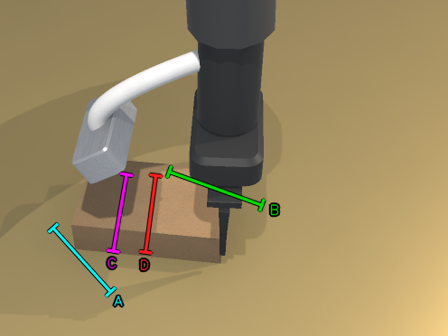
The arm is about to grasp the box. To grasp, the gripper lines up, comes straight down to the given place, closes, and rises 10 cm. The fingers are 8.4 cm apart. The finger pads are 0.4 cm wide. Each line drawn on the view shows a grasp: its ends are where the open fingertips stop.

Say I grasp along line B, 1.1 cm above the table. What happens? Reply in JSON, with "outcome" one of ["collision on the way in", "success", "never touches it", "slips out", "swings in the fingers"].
{"outcome": "slips out"}
